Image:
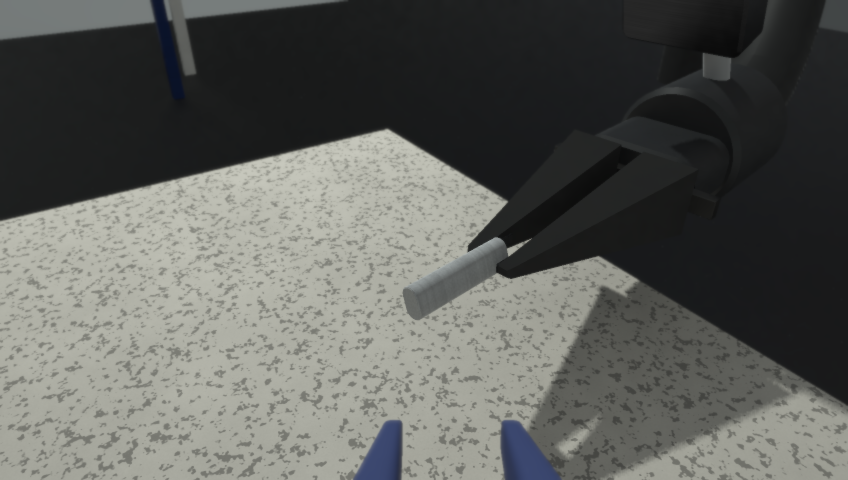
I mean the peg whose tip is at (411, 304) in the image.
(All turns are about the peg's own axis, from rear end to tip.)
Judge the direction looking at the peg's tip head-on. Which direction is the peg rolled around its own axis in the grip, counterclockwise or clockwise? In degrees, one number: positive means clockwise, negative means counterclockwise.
-18.4

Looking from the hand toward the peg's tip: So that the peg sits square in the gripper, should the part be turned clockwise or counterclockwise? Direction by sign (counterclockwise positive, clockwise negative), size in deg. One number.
18.4

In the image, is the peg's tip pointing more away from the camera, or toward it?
Toward

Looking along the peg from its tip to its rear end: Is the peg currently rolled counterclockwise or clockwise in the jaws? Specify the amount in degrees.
Counterclockwise, 18.4 degrees

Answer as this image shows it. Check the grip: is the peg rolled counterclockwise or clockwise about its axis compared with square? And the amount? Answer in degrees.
Counterclockwise, 18.4 degrees
